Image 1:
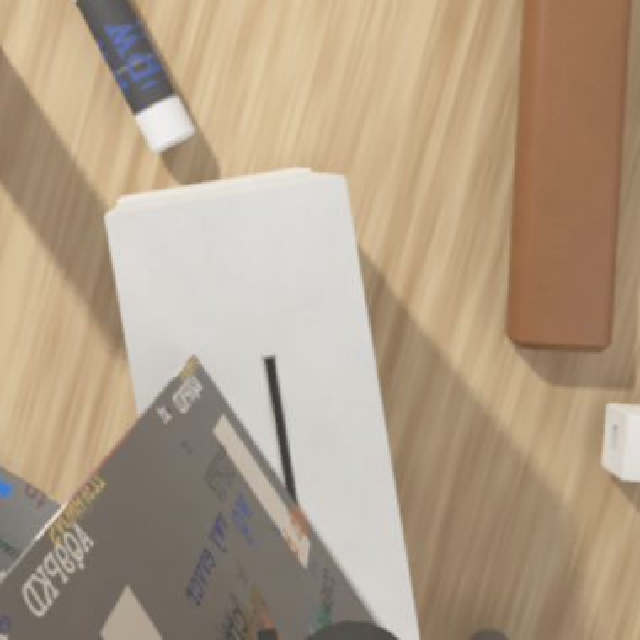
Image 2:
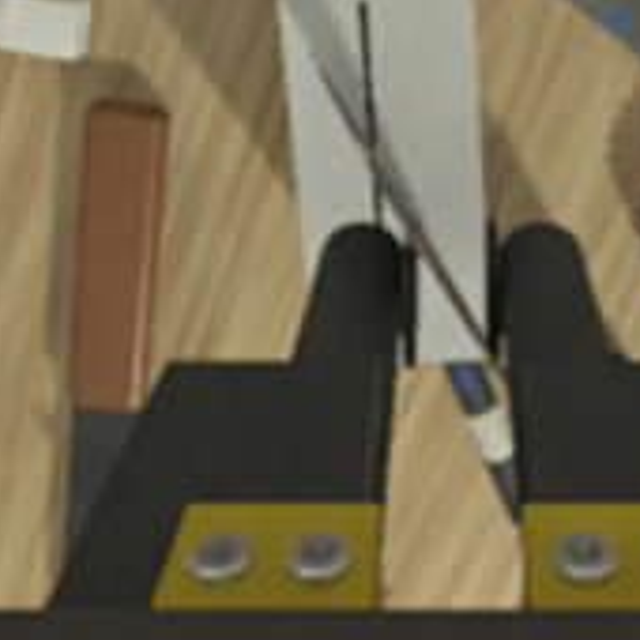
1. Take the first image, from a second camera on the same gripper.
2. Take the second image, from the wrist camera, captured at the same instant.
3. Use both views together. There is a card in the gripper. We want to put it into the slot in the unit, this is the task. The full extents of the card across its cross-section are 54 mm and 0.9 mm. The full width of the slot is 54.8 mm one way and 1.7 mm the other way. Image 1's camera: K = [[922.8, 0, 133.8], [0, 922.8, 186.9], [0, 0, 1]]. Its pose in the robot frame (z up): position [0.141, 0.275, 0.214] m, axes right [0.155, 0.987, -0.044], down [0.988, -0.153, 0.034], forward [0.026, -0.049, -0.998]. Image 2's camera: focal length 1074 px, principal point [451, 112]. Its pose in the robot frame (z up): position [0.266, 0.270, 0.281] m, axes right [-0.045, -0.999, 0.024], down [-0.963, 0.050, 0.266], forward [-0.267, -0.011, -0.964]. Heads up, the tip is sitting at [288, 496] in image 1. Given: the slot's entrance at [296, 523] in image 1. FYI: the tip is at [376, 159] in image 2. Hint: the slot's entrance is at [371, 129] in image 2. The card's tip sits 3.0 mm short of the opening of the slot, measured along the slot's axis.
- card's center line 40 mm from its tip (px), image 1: [256, 624]
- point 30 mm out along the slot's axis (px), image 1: [327, 614]
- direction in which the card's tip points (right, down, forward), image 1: [0.25, -0.05, 0.97]
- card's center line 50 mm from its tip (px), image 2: [428, 251]
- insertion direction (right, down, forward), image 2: [-0.02, -0.27, 0.96]
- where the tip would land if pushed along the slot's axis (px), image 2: [377, 155]
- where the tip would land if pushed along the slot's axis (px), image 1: [286, 490]
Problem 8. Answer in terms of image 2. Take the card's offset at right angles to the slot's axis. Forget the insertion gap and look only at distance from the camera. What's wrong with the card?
Too far from the camera.
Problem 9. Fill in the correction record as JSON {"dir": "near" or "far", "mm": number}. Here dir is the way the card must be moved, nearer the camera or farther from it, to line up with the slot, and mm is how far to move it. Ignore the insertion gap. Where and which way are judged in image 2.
{"dir": "near", "mm": 5}
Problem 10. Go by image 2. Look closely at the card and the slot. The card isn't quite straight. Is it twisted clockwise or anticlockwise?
anticlockwise
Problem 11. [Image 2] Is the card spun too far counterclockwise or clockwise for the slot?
Counterclockwise
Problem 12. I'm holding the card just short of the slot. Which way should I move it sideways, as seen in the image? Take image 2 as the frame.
Left.
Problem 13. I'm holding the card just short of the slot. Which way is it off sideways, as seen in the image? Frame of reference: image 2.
Right.
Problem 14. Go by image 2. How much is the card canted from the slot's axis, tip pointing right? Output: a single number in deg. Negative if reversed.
-12
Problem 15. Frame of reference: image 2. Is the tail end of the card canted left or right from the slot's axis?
right
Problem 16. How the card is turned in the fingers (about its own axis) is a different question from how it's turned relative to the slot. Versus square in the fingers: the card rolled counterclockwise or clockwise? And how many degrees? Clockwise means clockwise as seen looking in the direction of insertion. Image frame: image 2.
counterclockwise, 29°
